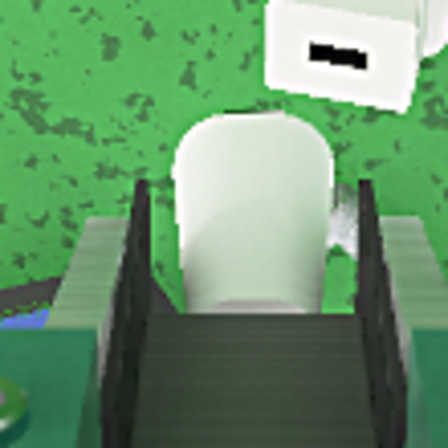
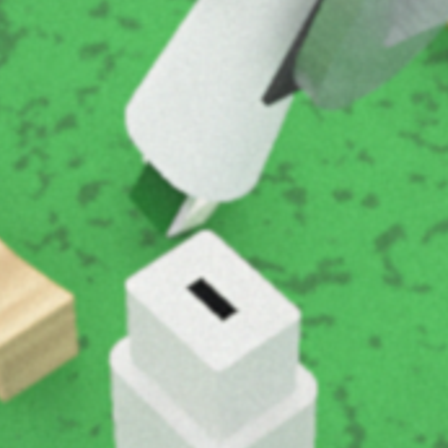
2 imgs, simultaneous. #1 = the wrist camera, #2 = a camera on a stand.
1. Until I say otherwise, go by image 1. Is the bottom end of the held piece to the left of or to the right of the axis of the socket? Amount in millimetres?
5.5 mm left

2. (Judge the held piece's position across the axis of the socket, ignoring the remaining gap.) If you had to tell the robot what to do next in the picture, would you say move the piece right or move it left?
I'd say move it right.

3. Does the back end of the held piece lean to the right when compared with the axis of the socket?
yes

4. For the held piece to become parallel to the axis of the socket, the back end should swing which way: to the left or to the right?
left

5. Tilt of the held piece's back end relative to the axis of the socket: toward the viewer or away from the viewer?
toward

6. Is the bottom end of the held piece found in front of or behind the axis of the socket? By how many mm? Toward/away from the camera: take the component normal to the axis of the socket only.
3.5 mm behind

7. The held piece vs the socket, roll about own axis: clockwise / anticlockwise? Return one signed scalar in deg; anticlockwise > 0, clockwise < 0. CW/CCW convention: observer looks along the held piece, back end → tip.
3
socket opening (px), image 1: (338,56)
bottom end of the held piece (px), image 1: (253,118)
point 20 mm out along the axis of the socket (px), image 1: (290,193)
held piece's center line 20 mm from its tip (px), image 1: (253,221)
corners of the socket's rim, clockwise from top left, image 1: (309,41), (369,51), (367,71), (308,60)
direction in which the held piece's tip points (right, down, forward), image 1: [0.00, -0.33, 0.94]
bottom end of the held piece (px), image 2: (153,214)
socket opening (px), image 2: (212,299)
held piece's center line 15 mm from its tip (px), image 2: (208,113)
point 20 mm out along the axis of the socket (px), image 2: (210,161)
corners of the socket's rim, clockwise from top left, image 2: (183,287), (201,275), (241,311), (222,323)
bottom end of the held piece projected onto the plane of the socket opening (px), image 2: (155,273)
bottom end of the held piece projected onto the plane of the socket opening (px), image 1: (276,62)

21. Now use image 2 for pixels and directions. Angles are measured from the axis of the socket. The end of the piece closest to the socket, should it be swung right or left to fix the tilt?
It should be swung right.

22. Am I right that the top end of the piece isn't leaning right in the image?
No
